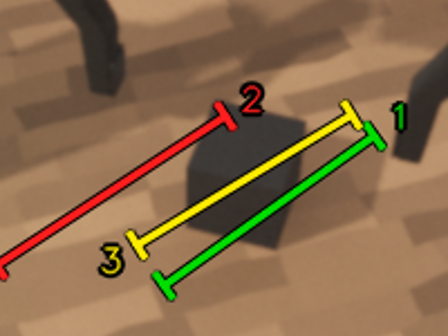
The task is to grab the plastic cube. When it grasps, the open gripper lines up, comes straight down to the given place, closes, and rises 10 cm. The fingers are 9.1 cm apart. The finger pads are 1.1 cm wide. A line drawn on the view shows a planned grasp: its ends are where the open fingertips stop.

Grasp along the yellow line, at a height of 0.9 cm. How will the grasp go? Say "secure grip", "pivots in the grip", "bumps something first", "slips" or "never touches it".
secure grip
